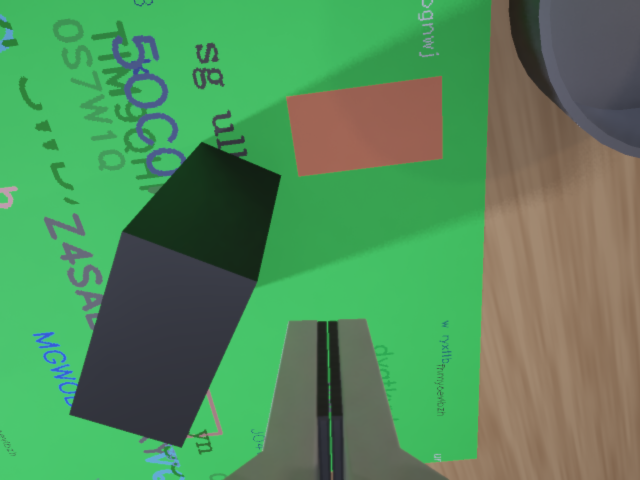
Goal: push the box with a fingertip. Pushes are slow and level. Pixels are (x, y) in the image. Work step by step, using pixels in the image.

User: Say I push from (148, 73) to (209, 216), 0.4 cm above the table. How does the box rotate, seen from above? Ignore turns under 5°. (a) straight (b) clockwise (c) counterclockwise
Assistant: Center of mass: (193, 274)
The line of the push goes through the center of mass.
The fingertip meets that side 50° from head-on, so it slides along it, and the force ends up left of the center of mass.
That turns it clockwise.
Answer: b
